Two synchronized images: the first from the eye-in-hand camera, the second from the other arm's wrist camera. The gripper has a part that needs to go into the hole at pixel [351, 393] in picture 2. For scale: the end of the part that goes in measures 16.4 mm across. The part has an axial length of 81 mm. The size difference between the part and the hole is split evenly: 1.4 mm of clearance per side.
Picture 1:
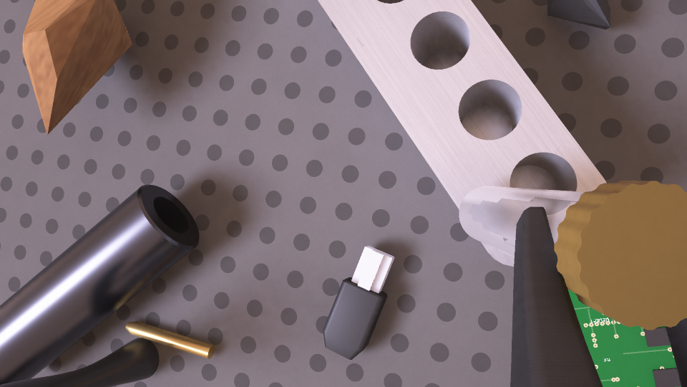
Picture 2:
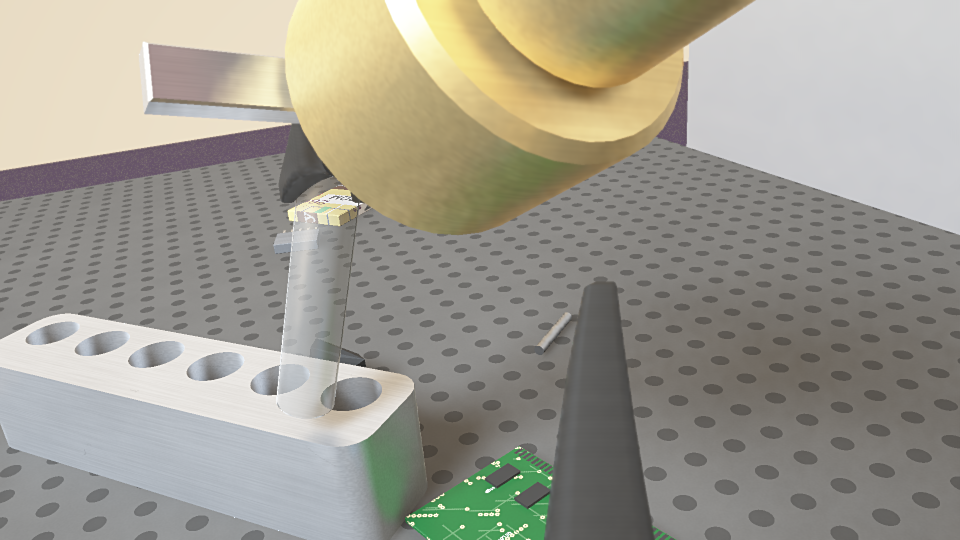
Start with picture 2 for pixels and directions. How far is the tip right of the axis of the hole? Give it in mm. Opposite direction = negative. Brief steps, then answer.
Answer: Tip at (305, 404), hole at (351, 393)
Gap along the axis ≈ 7.8 mm
Pushed straight in, it lands at (309, 427)
Its miss has a component of 47.1 px left
Scale that way ≈ 3.38 px/mm
Offset = 47.1 / 3.38 = 13.9 mm
=> -13.9
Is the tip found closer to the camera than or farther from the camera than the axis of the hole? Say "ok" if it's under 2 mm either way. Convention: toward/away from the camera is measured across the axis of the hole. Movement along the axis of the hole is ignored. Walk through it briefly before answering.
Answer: Tip at (305, 404), hole at (351, 393)
Gap along the axis ≈ 7.8 mm
Pushed straight in, it lands at (309, 427)
Its miss has a component of 24.1 px closer to the camera
Scale that way ≈ 1.76 px/mm
Offset = 24.1 / 1.76 = 13.7 mm
=> closer
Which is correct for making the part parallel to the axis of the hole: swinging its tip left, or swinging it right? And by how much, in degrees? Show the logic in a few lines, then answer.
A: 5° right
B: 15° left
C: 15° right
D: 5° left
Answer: Tip at (305, 404)
50 mm back along its center line: (323, 243)
If it were straight, that would be at (273, 244)
The difference has a component of 49.7 px right
At about 3.86 px/mm, that's 49.7 / 3.86 = 12.9 mm
Its back end leans asin(12.9 / 50) = 15° that way, so its tip points left
=> C
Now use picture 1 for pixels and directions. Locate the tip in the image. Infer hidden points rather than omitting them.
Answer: (485, 213)
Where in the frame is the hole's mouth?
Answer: (542, 183)
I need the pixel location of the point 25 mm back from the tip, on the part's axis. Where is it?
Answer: (514, 220)
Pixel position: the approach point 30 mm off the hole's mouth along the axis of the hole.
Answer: (559, 174)
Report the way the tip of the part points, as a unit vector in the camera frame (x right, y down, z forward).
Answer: [0.00, -0.03, 1.00]
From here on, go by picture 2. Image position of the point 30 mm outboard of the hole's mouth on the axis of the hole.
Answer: (336, 307)
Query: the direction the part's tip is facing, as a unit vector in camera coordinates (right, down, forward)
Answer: [-0.17, 0.93, 0.33]
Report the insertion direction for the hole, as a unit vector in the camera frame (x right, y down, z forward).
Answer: [0.08, 0.92, 0.38]
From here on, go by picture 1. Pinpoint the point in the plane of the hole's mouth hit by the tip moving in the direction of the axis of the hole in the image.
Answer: (484, 214)
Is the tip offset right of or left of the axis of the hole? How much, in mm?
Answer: 17.2 mm left
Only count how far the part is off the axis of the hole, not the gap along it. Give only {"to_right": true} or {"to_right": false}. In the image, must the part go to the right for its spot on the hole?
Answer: {"to_right": true}
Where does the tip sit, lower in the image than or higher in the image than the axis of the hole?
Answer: lower
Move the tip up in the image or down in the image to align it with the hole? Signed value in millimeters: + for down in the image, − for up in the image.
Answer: -9.2
